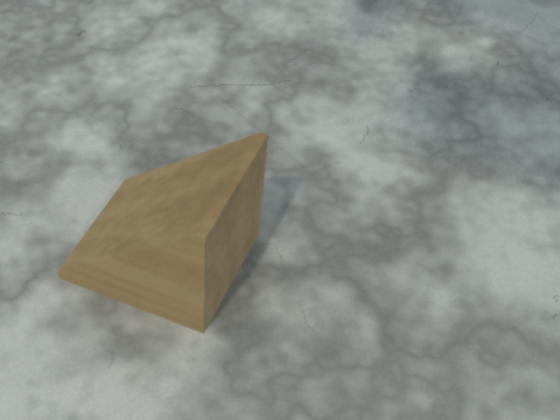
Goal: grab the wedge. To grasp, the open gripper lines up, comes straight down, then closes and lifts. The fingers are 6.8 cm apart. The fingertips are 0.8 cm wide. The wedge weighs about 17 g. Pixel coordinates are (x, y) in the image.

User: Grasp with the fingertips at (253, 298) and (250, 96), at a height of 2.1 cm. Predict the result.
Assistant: It slips out as the fingers close.
